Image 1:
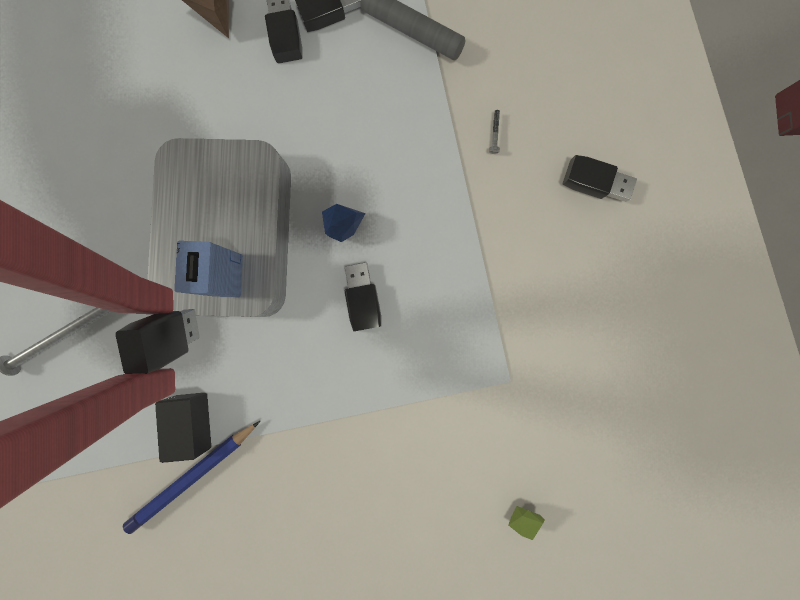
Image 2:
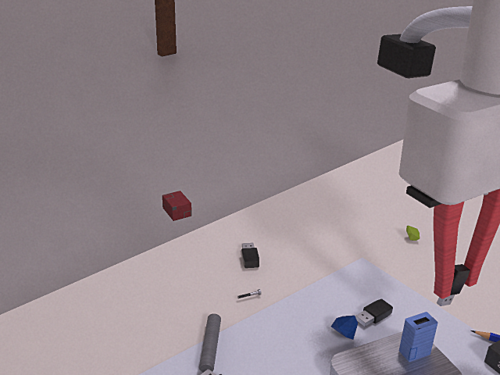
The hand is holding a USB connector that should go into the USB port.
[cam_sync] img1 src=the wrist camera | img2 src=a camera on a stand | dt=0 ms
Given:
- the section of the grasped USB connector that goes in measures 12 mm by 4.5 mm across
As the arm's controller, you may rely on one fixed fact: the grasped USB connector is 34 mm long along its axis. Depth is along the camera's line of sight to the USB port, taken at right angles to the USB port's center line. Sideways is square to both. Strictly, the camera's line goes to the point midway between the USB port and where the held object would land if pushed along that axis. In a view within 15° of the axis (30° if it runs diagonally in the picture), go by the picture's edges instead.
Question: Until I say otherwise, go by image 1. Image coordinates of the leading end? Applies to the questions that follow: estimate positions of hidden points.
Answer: (192, 323)
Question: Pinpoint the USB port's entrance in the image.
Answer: (192, 266)
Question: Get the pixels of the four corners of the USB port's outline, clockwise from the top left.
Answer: (187, 251), (199, 252), (197, 281), (185, 281)
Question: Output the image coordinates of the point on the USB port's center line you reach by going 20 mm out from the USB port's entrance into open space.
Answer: (163, 259)
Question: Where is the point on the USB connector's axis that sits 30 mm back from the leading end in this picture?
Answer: (141, 348)
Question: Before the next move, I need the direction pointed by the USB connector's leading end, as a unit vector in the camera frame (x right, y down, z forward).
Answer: [0.05, -0.21, 0.98]
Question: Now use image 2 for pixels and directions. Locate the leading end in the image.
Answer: (443, 303)
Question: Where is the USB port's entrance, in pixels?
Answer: (421, 320)
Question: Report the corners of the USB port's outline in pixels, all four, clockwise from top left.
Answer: (413, 320), (425, 316), (430, 320), (417, 324)
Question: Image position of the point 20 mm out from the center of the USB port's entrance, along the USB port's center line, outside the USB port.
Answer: (426, 300)
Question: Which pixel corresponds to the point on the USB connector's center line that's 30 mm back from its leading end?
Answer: (458, 272)
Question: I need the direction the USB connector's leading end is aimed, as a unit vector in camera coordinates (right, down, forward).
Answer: [-0.26, 0.88, 0.41]
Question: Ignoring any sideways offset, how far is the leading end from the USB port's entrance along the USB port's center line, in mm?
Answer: 5.6 mm
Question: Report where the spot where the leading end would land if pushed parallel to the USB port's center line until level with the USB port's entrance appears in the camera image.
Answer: (441, 309)
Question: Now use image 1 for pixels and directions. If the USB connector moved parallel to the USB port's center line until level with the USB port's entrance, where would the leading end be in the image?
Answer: (199, 323)
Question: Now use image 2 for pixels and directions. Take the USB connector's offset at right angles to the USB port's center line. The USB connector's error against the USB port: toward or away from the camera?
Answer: Away
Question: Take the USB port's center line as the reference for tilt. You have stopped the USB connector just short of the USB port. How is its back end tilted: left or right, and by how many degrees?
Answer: Right, 11°
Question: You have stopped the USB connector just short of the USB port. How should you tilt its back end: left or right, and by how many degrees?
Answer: Left, 11°
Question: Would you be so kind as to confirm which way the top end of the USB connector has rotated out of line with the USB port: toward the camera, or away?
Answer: Away
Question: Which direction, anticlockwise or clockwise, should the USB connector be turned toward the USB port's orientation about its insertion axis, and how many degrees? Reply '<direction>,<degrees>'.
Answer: clockwise,5
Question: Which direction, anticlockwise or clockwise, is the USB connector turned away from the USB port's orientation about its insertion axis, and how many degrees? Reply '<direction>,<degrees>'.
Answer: anticlockwise,5
